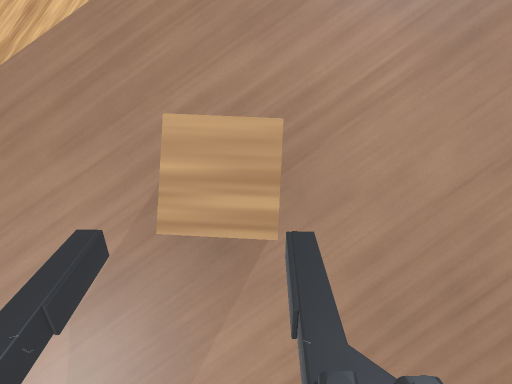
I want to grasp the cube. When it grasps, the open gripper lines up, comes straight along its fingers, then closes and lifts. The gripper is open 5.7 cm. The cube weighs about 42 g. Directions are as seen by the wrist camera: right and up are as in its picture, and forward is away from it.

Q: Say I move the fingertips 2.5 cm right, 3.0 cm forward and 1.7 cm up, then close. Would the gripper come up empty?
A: Yes.
